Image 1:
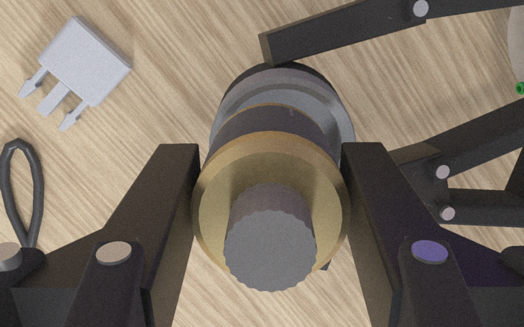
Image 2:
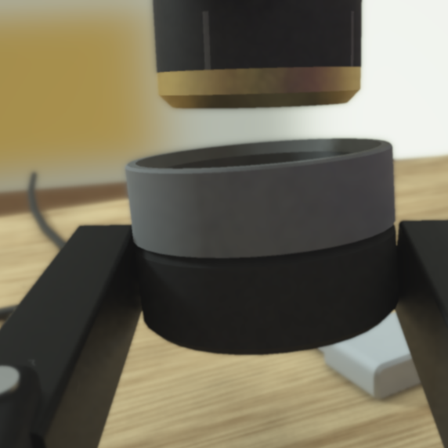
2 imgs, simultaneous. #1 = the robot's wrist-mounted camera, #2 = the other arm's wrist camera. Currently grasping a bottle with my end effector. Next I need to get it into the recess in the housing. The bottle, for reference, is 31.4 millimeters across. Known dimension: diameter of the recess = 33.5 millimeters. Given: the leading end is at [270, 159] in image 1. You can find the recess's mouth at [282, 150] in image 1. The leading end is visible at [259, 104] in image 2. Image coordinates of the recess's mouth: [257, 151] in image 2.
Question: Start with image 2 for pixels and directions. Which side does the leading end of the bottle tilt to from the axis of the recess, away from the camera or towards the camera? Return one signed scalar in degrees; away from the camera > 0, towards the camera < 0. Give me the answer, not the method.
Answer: 1

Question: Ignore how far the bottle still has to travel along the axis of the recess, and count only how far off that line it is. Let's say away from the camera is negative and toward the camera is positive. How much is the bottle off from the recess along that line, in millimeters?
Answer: -3.2 mm

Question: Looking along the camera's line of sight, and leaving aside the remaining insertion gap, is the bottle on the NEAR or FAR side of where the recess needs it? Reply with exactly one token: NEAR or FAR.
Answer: FAR

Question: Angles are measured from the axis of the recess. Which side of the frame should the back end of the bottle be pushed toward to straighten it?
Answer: Left

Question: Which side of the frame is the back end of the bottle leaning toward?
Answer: Right

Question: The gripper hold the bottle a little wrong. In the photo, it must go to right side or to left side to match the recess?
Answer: Left side

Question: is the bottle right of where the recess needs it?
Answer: yes
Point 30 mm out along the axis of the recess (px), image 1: [285, 200]
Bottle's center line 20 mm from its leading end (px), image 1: [270, 189]
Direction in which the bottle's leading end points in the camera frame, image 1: [0.02, -0.34, 0.94]
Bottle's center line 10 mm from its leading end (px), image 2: [258, 38]
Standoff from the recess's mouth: 6.9 mm
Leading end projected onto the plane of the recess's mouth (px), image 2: [263, 149]
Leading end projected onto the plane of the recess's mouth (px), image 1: [270, 150]
